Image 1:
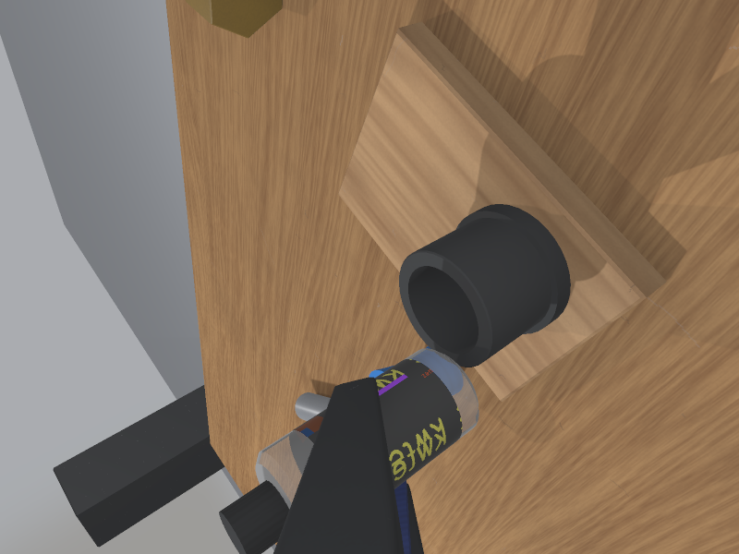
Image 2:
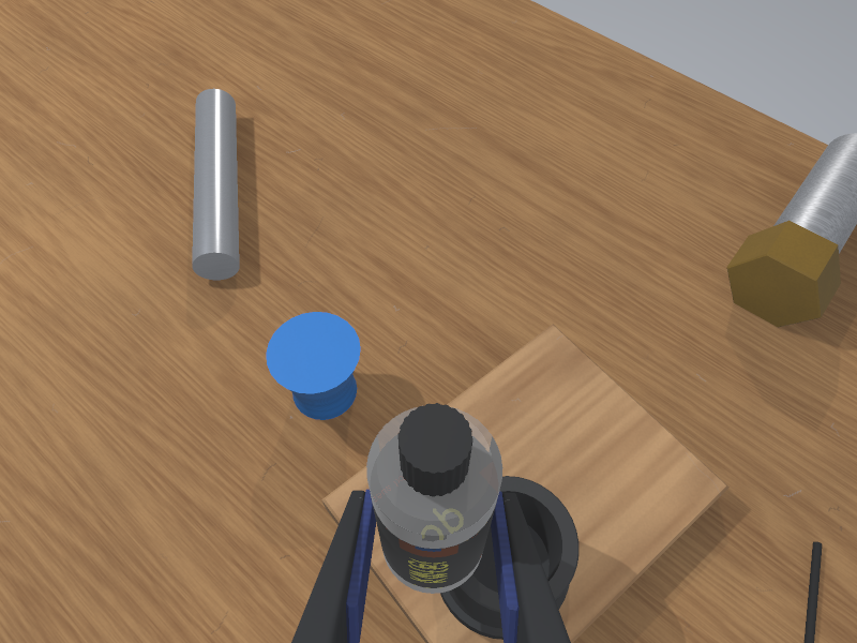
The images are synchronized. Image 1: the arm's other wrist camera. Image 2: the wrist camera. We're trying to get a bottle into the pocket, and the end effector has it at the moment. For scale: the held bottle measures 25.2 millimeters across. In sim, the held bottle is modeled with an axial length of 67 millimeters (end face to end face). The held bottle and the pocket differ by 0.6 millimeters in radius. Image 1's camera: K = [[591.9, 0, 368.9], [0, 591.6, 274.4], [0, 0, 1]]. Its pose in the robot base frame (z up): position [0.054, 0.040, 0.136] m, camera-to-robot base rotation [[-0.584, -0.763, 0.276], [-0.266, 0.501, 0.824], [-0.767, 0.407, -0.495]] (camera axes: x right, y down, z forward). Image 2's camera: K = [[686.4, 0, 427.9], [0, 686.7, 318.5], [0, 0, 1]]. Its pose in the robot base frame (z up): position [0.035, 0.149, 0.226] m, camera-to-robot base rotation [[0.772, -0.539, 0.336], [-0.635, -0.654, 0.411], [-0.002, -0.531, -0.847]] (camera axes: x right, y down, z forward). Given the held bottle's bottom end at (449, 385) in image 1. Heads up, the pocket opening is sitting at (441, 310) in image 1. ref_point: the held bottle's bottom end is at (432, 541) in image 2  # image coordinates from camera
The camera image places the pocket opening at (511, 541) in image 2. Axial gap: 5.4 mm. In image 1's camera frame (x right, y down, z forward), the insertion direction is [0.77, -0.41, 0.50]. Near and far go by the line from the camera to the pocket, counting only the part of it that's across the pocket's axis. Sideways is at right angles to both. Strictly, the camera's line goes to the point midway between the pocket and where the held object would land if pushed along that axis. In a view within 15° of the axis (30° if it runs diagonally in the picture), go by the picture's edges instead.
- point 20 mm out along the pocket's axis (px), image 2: (519, 519)
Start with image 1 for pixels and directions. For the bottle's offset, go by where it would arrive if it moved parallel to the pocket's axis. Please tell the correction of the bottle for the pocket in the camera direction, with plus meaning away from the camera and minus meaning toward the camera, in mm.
-9.5 mm
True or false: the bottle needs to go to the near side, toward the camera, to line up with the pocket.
True
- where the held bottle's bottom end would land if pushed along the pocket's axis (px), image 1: (462, 376)
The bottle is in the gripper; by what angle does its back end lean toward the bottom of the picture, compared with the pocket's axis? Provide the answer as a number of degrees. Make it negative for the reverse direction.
0
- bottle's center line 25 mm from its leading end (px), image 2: (433, 511)
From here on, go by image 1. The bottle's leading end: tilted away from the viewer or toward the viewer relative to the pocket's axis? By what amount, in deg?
0°
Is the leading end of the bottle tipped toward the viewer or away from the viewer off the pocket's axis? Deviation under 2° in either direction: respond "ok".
ok
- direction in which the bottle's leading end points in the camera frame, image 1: [0.77, -0.40, 0.49]
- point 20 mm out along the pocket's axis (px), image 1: (385, 345)
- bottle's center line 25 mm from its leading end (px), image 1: (379, 434)
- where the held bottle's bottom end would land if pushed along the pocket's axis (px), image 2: (432, 547)
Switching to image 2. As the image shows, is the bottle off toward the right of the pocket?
No
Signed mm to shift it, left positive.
-20.2 mm
